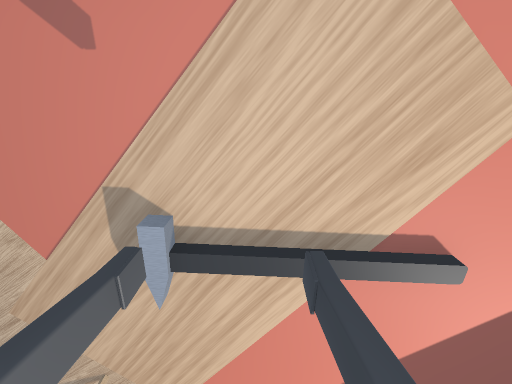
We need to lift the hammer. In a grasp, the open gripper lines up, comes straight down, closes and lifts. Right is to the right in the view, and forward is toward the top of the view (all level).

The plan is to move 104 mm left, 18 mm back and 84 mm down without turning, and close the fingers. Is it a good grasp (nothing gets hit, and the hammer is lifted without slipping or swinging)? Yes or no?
No

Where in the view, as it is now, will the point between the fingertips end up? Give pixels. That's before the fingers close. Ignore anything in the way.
(116, 220)

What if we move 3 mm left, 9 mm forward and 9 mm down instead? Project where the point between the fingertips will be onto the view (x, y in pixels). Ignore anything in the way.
(220, 239)

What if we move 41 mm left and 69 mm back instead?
(160, 360)

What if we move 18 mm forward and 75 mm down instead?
(236, 184)

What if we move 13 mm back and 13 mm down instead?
(228, 268)
